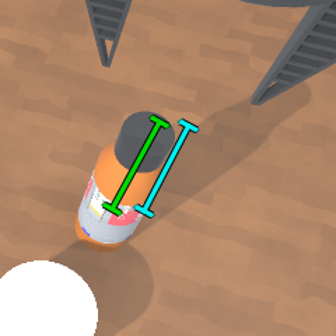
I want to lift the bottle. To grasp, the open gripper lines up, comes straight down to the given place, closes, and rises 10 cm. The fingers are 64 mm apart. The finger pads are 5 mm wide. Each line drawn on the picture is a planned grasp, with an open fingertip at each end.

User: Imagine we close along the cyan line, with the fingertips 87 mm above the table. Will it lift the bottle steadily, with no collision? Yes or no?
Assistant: No
